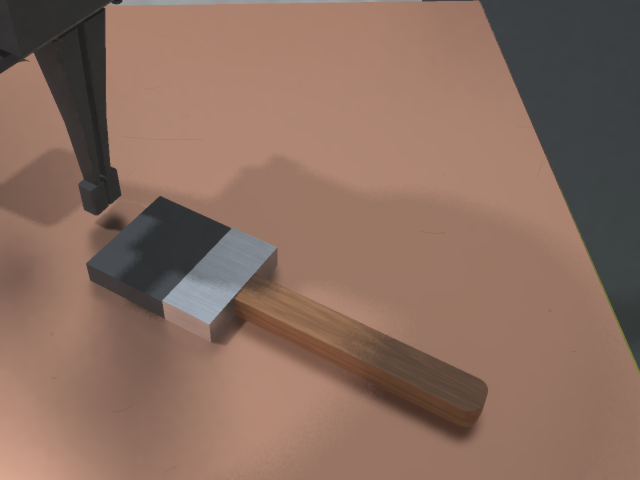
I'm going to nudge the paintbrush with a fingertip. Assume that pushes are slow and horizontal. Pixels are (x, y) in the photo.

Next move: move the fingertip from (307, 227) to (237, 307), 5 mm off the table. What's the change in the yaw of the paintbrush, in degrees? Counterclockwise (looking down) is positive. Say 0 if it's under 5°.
0
